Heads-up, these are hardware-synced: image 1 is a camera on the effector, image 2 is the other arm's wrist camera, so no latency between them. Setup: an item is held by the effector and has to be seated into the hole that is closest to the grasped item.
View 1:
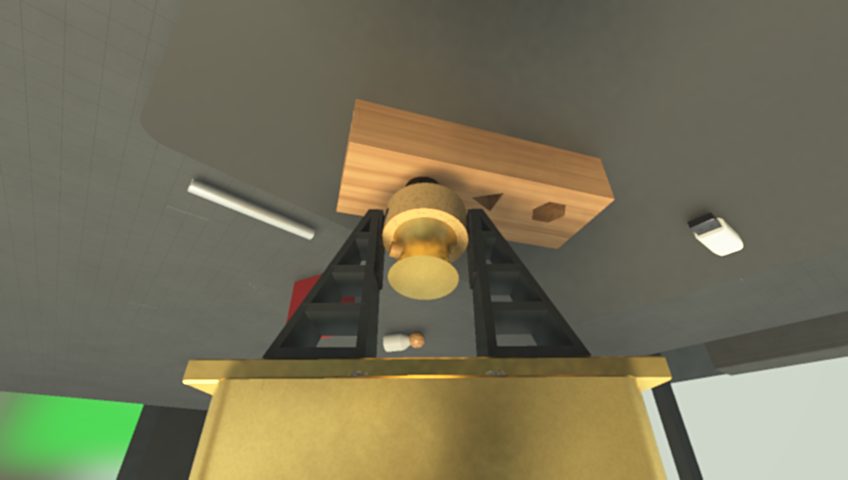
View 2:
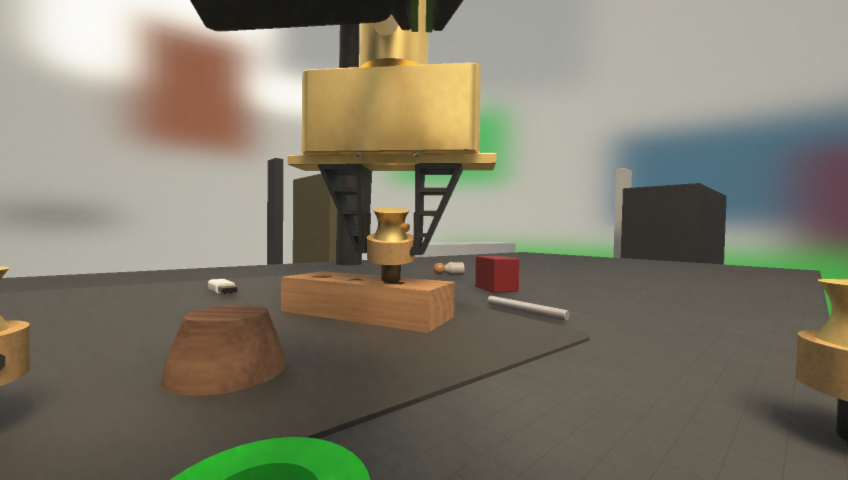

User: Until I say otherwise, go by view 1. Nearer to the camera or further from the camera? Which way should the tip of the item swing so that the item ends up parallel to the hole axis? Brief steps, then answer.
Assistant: If it were straight, the item would be seen about 50° from end-on
It's seen about 39° from end-on
Its rear end leans 50 - 39 = 11° nearer to the camera, so its tip points further from the camera
Answer: Nearer
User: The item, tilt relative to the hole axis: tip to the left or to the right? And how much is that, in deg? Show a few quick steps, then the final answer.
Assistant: Tip at [427, 190]
30 mm back along its center line: [424, 246]
If it were straight, that would be at [428, 256]
The difference has a component of 3.3 px to the left
At about 2.88 px/mm, that's 3.3 / 2.88 = 1.1 mm
Its rear end leans asin(1.1 / 30) = 2° that way, so its tip points to the right
Answer: Right, 2°
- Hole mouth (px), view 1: [422, 188]
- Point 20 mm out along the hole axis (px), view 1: [422, 229]
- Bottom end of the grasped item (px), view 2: [390, 279]
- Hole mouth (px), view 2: [394, 283]
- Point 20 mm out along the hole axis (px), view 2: [394, 251]
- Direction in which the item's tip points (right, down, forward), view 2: [-0.03, 0.97, 0.23]
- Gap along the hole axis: 2.2 mm
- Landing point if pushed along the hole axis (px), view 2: [390, 283]
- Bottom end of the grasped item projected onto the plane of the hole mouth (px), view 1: [427, 186]
